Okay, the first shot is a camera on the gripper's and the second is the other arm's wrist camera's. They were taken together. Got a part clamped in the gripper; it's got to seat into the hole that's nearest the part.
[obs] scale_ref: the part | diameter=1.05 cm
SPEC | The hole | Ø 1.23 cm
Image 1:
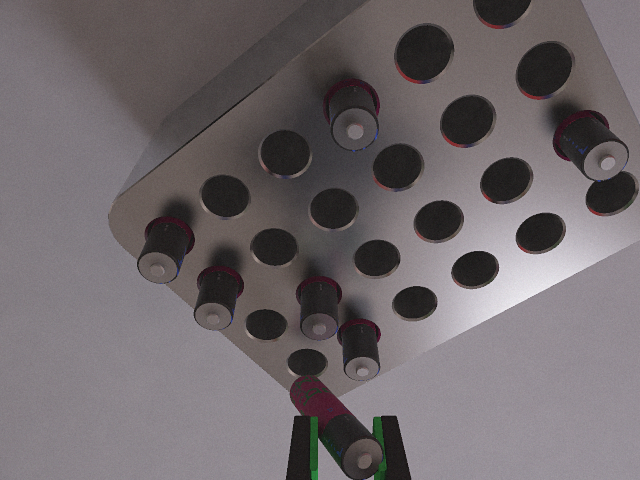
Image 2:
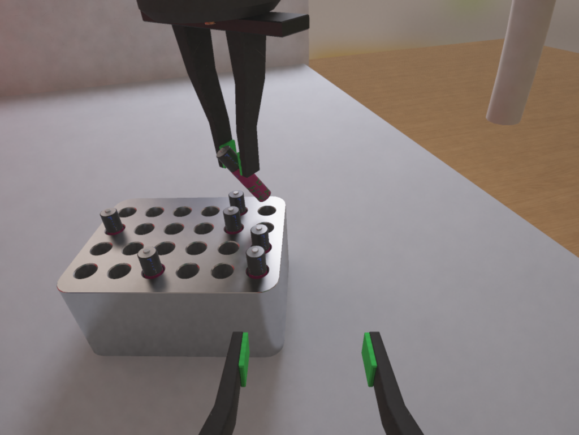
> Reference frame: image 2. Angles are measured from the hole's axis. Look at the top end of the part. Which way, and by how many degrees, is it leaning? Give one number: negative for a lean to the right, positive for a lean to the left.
+32°
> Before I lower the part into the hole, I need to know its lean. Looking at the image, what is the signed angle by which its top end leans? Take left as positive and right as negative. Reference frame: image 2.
32°
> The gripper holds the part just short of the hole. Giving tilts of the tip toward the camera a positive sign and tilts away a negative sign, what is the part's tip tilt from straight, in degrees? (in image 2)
-6°
